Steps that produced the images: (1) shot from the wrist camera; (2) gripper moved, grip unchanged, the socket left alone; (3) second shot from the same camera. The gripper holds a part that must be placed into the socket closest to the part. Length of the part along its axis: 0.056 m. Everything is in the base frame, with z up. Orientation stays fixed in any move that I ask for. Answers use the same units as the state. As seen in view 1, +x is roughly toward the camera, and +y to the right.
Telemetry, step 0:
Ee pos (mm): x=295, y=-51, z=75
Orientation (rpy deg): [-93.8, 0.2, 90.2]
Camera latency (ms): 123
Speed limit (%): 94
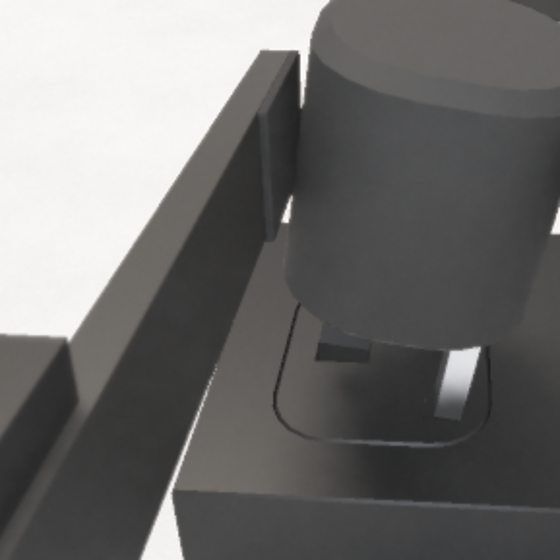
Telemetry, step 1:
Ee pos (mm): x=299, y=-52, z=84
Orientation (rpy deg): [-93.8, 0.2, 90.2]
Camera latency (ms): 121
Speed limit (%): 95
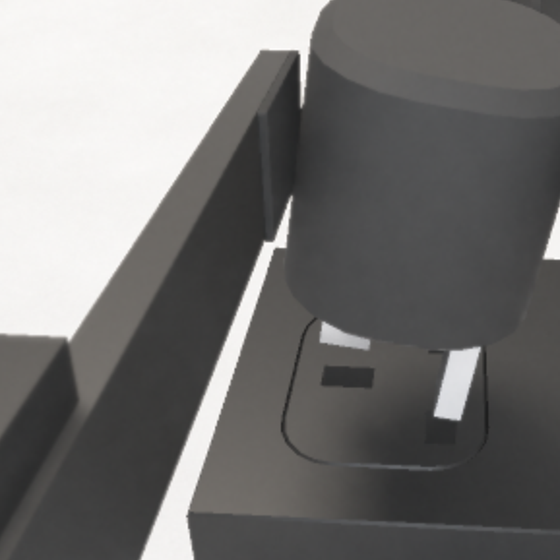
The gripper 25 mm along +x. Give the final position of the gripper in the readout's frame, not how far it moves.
x=324, y=-52, z=84
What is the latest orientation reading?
[-93.8, 0.2, 90.2]
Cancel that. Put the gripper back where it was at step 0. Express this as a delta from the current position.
x=-4, y=1, z=-9
